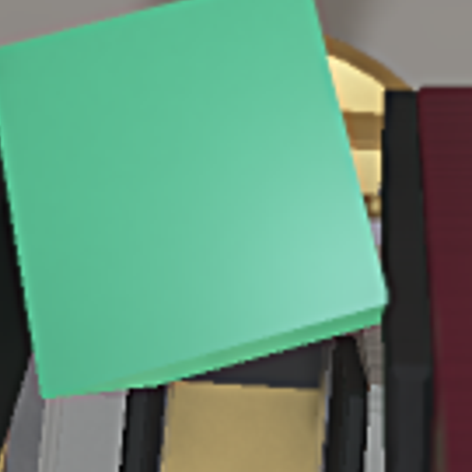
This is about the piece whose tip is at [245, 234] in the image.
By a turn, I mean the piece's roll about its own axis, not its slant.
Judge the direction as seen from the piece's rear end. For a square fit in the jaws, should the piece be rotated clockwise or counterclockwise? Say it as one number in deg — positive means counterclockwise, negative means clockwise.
-15
